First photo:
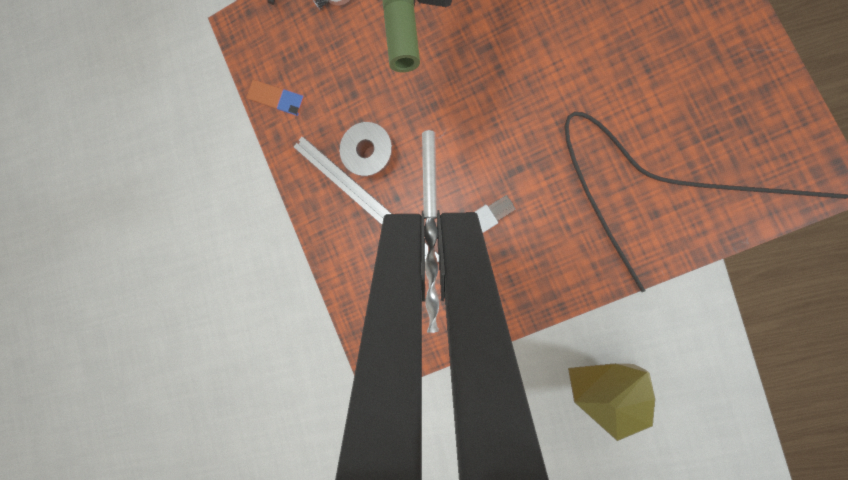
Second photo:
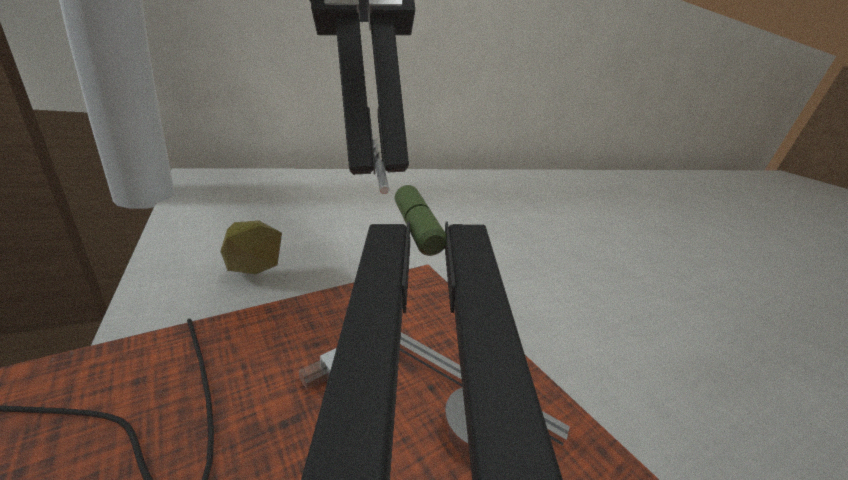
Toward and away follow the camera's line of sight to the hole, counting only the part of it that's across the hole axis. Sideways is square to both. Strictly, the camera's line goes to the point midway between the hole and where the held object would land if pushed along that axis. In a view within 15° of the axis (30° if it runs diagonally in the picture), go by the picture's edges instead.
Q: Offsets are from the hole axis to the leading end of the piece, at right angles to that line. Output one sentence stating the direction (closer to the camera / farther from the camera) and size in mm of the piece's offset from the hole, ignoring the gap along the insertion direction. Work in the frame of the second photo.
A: The piece is 3.0 mm farther from the camera.
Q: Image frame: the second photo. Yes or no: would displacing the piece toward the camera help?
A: Yes
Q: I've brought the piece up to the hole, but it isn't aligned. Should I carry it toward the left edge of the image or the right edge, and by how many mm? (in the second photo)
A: The right edge, 7.1 mm
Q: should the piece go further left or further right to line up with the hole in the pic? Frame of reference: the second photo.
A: further right
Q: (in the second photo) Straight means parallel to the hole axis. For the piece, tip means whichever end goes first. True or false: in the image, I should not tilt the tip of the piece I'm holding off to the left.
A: True
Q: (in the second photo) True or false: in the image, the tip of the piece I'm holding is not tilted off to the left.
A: False
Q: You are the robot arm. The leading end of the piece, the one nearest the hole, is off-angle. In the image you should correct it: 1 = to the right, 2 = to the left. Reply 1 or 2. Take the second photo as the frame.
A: 1
